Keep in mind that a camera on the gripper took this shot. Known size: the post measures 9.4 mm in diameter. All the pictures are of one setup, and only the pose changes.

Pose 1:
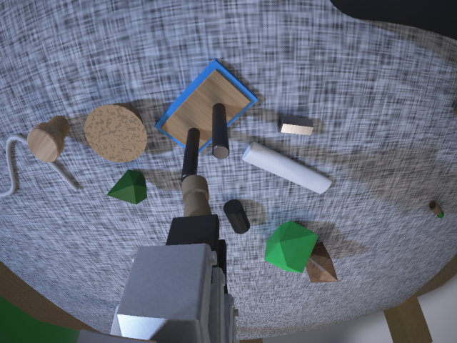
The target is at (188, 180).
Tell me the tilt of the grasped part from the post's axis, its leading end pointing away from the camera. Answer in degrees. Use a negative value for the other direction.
1.2
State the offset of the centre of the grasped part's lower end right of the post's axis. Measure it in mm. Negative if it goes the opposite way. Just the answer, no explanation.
3.6
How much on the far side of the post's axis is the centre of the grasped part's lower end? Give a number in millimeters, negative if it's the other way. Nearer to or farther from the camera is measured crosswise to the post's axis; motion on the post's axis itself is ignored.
-1.4
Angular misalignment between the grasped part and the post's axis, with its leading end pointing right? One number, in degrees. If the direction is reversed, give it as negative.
-6.2

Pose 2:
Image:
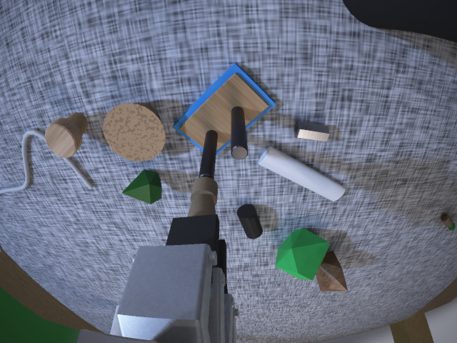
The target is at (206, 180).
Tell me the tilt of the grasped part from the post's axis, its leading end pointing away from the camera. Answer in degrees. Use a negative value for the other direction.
0.0
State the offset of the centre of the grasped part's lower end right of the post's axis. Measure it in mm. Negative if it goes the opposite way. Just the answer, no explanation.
0.0
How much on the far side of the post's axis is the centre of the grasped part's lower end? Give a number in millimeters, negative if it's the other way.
0.0
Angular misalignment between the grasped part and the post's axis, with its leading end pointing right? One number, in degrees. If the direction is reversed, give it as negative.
0.0

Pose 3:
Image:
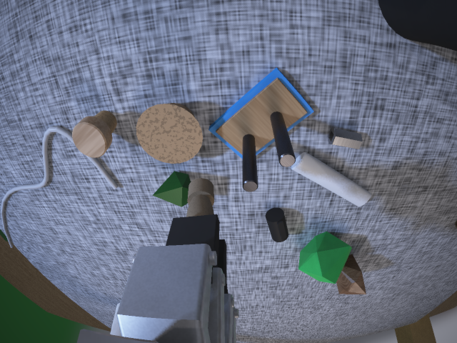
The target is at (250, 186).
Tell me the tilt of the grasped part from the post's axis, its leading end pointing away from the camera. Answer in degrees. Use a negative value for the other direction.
2.3
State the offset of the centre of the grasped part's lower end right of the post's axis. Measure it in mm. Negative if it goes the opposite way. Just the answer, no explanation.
-28.3
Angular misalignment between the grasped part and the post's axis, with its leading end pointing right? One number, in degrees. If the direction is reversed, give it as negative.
-6.3

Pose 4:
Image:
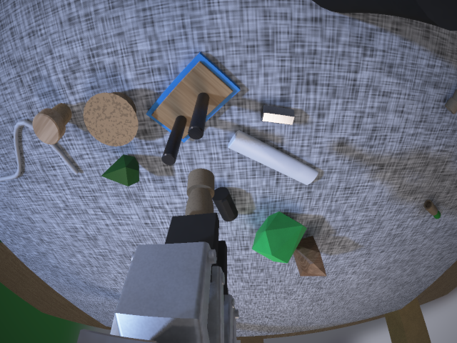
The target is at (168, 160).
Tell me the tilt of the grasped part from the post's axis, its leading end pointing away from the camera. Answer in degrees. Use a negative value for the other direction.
-6.1
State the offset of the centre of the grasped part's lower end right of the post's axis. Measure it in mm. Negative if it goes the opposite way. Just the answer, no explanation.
21.3
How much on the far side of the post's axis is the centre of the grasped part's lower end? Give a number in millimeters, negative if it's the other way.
-10.6
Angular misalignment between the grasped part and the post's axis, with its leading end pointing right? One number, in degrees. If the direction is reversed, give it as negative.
-3.8

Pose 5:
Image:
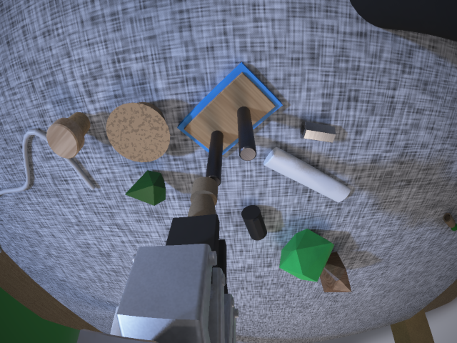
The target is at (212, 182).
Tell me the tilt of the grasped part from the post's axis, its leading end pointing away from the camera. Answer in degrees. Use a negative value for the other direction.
0.0
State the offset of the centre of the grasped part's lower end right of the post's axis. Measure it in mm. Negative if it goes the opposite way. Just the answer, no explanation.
-4.1
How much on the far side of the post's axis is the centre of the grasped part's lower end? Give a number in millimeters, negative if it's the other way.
1.6
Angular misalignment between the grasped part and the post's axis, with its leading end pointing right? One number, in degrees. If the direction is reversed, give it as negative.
0.0

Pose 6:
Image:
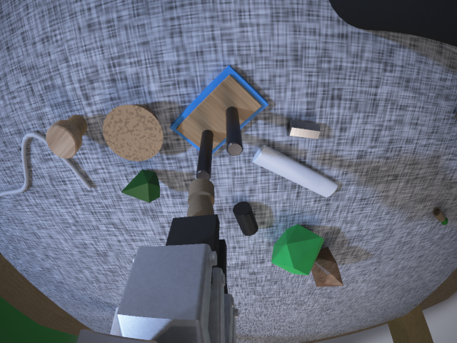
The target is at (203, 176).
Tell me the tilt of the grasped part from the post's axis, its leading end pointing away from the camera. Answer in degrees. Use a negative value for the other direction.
1.1
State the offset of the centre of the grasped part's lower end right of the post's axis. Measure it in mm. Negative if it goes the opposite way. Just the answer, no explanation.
-0.4
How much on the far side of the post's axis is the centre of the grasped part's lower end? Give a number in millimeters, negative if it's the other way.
-1.7
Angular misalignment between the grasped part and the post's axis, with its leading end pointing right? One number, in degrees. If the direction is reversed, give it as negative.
-1.9

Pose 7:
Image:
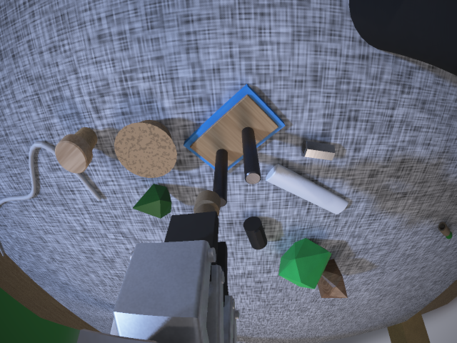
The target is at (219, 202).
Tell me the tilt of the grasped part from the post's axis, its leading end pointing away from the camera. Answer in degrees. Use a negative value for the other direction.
13.5
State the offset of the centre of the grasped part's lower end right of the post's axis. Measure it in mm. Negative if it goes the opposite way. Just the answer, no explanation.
-6.6
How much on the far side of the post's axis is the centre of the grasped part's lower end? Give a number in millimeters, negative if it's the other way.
-3.4
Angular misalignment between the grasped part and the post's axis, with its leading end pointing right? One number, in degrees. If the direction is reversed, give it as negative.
2.9
